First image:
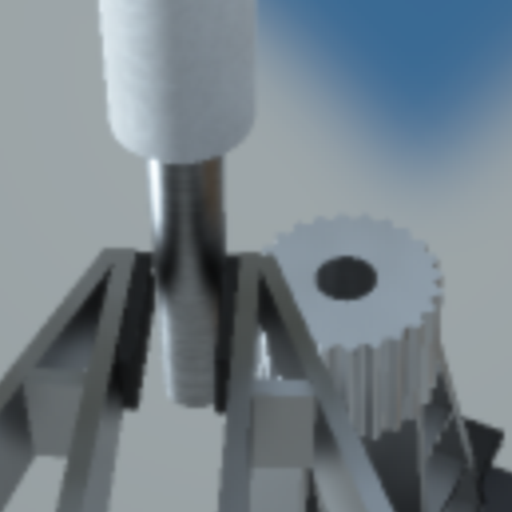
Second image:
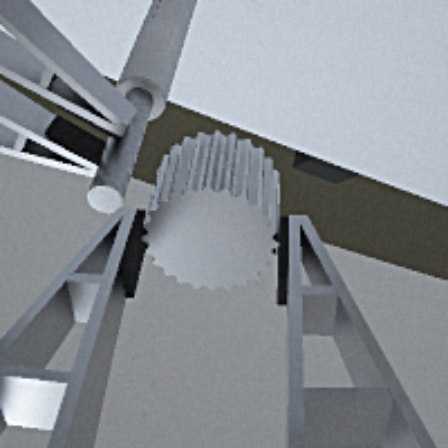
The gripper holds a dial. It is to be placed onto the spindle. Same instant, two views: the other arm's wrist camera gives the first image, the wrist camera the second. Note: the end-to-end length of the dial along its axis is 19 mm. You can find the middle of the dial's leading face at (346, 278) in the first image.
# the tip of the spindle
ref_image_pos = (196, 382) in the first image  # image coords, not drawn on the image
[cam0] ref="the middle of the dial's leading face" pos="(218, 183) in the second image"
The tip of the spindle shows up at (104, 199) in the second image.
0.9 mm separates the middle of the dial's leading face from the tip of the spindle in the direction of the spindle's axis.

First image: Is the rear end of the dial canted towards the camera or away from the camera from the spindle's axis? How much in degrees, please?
Towards, 1°
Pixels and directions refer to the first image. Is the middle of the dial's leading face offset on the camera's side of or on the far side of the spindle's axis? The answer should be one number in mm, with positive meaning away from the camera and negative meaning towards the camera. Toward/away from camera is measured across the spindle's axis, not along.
18.6
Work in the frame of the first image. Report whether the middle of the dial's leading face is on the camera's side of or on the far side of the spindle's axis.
Far side
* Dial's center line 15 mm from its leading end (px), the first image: (347, 354)
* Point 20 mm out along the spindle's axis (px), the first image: (202, 476)
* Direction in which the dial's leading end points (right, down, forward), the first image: [-0.04, -0.82, -0.57]
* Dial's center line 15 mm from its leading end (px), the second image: (211, 229)
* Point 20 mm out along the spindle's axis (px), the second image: (83, 264)
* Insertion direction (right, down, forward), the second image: [0.02, -0.53, 0.85]
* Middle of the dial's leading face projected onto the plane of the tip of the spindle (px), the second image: (218, 180)
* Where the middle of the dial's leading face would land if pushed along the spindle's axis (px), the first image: (346, 273)
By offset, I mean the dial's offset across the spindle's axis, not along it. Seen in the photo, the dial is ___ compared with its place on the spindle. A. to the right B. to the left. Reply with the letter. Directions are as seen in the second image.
A
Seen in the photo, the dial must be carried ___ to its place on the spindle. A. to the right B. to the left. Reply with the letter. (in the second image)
B
